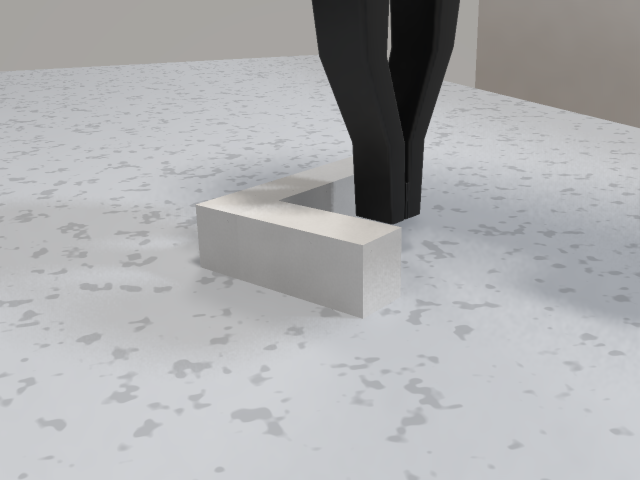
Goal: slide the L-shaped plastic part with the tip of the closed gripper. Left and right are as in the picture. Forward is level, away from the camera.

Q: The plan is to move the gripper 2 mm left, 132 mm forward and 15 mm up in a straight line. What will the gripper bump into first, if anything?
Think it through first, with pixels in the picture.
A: Path of the gripper's tip: (387, 214) to (363, 116)
Height above the table: 16 mm to 31 mm
After 28 mm, a finger hits the L-shaped plastic part at (352, 174).
Answer: The L-shaped plastic part
